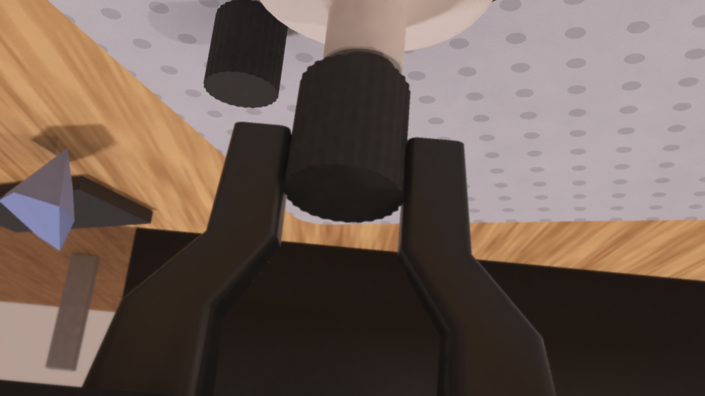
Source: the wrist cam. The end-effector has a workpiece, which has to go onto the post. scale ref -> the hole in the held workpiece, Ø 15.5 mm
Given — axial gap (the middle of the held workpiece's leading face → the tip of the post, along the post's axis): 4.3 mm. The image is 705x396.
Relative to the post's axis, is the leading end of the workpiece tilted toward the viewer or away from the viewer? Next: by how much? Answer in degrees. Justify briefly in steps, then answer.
If it were straight, the workpiece would be seen about 61° from end-on
It's seen about 53° from end-on
Its back end leans 61 - 53 = 8° toward the viewer, so its leading end points away from the viewer
Final answer: 8° away
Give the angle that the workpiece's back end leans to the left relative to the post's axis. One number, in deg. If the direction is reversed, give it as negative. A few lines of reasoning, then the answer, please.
Leading end at (355, 90)
20 mm back along its center line: (344, 186)
If it were straight, that would be at (344, 194)
The difference has a component of 1.4 px to the left
At about 5.96 px/mm, that's 1.4 / 5.96 = 0.2 mm
Its back end leans asin(0.2 / 20) = 1° that way, so its leading end points to the right
Final answer: +1
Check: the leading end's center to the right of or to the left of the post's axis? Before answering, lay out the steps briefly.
Leading end at (355, 90), post at (362, 69)
Gap along the axis ≈ 4.3 mm
Pushed straight on, it lands at (357, 69)
Its miss has a component of 5.5 px to the left
Scale that way ≈ 5.52 px/mm
Offset = 5.5 / 5.52 = 1.0 mm
Final answer: left
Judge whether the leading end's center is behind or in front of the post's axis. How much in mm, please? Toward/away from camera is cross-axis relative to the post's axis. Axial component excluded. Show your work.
Leading end at (355, 90), post at (362, 69)
Gap along the axis ≈ 4.3 mm
Pushed straight on, it lands at (357, 69)
Its miss has a component of 0.7 px away from the viewer
Scale that way ≈ 2.82 px/mm
Offset = 0.7 / 2.82 = 0.2 mm
Final answer: 0.2 mm behind
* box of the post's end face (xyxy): [322, 47, 402, 89]
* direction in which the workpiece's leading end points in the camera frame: [0.09, -0.87, 0.48]
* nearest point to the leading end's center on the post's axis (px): (360, 90)
